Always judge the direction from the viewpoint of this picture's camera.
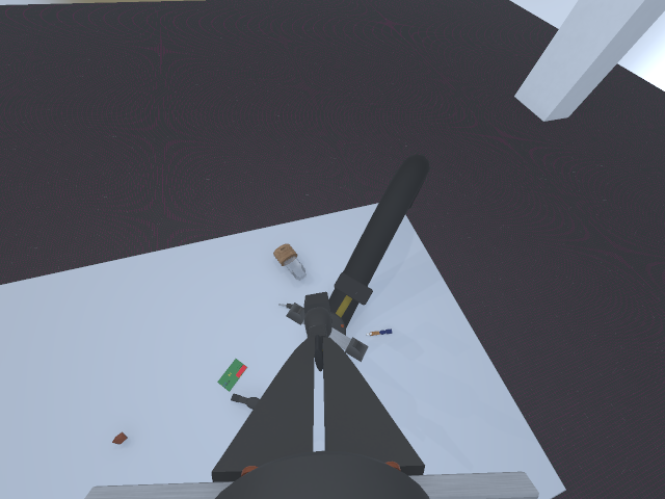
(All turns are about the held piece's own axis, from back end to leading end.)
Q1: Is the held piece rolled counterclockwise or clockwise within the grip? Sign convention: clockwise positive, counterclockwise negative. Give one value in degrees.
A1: -11
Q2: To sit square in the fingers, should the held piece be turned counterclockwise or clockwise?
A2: Clockwise
